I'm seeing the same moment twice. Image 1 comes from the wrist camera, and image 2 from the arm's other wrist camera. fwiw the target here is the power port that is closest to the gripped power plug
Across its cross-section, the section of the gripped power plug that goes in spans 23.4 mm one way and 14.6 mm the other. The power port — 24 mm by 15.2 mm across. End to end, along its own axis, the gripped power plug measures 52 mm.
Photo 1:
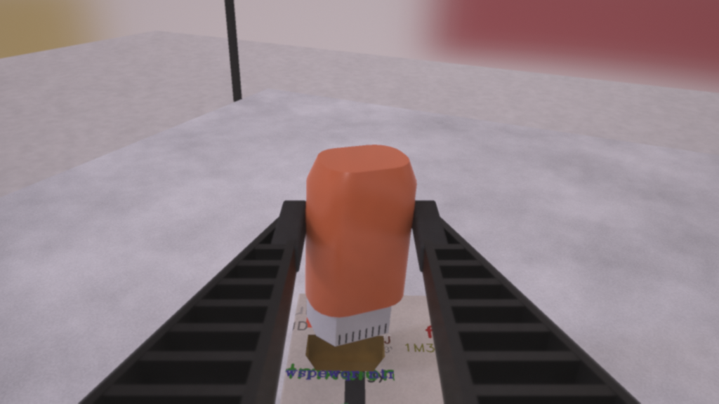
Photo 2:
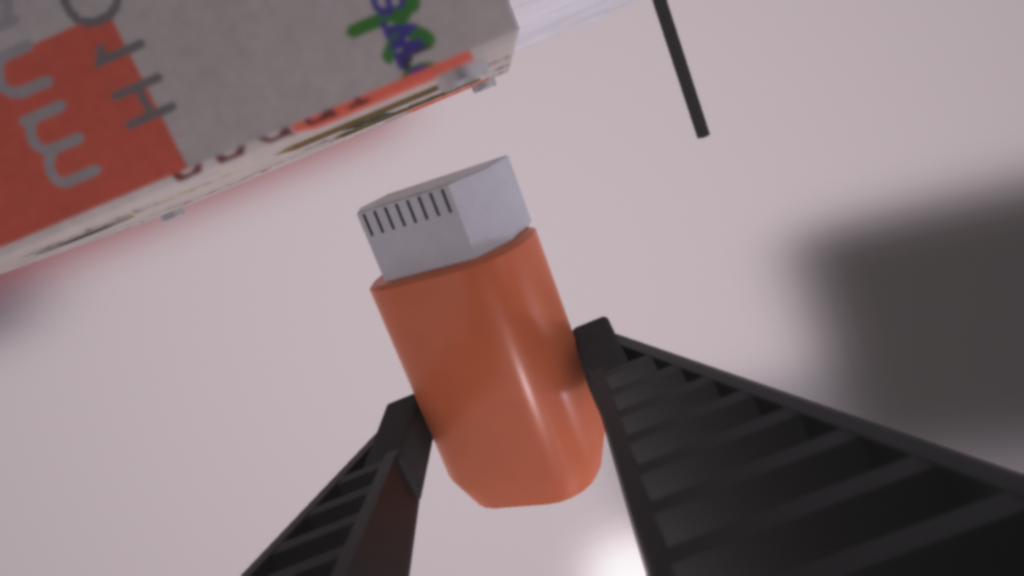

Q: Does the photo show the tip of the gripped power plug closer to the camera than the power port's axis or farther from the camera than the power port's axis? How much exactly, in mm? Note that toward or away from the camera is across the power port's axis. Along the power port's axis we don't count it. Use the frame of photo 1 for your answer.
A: 0 mm
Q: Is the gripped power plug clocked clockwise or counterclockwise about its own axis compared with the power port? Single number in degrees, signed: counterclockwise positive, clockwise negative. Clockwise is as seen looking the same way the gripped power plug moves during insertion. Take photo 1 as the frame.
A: 23.2
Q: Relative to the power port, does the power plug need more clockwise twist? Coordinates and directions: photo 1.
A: Yes.
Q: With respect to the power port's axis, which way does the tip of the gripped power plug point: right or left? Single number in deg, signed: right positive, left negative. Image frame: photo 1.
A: -2.0
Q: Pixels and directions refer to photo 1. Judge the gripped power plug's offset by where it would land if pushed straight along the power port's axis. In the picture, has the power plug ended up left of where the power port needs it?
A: No
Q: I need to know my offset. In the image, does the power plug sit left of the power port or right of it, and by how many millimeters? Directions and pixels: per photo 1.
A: Right of it, 2 mm
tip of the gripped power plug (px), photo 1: (352, 323)
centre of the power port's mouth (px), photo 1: (345, 352)
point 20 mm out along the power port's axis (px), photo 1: (346, 299)
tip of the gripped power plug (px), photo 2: (423, 186)
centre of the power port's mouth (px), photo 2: (405, 109)
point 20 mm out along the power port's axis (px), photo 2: (458, 232)
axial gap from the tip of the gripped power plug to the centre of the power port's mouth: 11 mm
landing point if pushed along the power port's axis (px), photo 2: (393, 114)
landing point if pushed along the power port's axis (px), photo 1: (351, 353)
